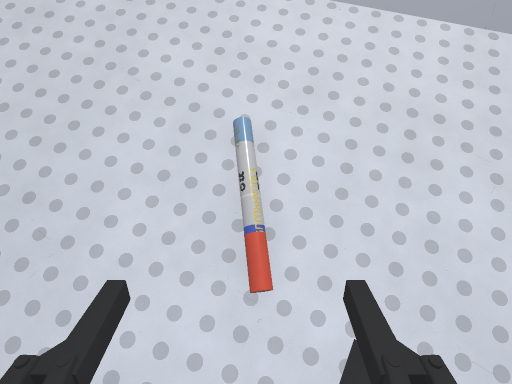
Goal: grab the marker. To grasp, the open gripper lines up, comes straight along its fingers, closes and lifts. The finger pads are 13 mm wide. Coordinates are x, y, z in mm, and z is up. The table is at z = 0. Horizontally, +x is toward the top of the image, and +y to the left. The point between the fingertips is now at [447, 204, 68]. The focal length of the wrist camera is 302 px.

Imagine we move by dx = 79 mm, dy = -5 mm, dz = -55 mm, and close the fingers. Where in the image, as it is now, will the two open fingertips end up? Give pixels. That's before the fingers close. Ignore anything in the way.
[178, 189] and [319, 188]

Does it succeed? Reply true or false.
true

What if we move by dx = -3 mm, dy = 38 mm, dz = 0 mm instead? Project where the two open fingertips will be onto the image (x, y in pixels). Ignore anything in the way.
[50, 295] and [268, 295]

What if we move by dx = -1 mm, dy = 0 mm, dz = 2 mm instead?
[126, 291] and [344, 291]

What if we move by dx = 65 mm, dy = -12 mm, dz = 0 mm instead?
[166, 173] and [352, 173]

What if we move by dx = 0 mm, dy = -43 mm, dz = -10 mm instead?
[217, 291] and [421, 291]

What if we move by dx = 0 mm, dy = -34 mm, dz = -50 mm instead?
[210, 296] and [376, 296]

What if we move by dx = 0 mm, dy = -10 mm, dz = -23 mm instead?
[162, 293] and [351, 293]

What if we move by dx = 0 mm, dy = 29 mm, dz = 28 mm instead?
[31, 284] and [292, 284]
